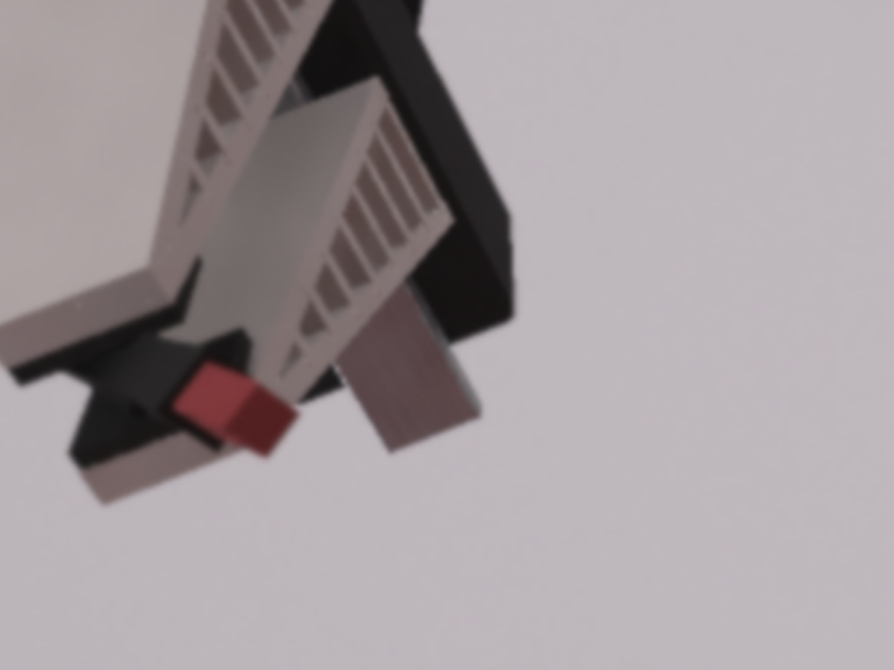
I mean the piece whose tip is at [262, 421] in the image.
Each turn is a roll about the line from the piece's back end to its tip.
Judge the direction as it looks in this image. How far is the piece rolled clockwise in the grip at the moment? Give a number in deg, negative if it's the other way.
-20

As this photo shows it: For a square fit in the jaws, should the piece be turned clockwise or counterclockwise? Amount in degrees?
20 degrees clockwise
